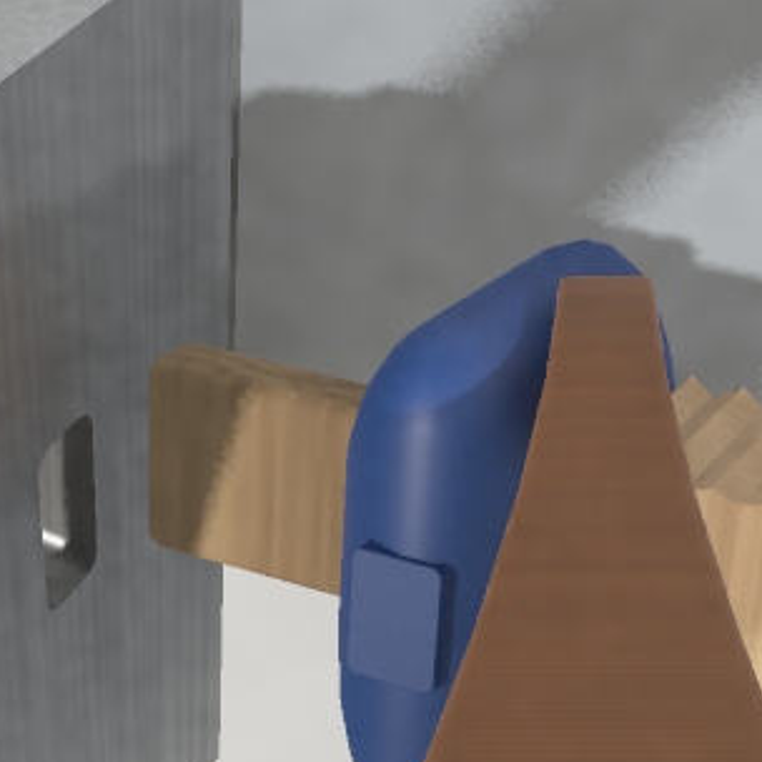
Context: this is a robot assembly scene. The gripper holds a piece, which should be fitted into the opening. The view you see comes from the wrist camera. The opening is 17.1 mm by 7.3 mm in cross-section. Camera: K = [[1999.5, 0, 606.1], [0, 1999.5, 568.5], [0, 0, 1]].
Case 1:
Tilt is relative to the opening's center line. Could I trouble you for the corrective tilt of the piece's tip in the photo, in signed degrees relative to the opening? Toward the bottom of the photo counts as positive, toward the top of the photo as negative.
-6°

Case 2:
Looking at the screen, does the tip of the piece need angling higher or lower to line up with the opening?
Higher

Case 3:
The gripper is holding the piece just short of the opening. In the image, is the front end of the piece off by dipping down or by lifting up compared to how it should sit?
down

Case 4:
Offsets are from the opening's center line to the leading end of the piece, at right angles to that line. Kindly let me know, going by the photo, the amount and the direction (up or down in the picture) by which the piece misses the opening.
Up, 8.1 mm

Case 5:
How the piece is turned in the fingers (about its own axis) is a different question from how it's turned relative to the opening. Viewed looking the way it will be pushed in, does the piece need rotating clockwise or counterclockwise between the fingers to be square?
counterclockwise

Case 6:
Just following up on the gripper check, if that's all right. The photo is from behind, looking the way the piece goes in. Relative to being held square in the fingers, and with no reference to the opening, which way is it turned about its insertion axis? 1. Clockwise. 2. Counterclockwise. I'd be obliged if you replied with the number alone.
1

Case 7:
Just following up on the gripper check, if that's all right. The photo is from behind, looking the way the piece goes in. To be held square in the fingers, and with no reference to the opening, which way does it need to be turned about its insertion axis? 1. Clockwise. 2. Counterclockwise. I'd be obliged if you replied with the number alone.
2

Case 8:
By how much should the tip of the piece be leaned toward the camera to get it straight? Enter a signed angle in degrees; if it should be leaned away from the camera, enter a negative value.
7°

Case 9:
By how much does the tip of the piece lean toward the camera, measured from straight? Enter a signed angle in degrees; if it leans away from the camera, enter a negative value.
-7°

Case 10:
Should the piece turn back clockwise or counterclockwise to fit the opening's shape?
counterclockwise
